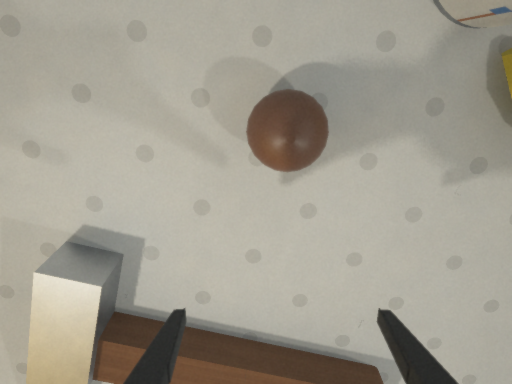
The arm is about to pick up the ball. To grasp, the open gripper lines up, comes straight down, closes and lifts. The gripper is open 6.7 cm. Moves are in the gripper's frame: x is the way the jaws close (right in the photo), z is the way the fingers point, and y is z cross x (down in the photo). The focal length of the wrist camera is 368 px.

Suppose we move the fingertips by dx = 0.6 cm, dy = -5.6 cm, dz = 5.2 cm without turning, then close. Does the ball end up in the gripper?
Yes

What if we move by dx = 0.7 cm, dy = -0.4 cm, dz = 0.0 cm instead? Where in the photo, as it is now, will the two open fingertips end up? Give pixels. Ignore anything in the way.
(206, 304) and (400, 304)

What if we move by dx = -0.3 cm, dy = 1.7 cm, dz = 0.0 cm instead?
(179, 352) and (362, 353)
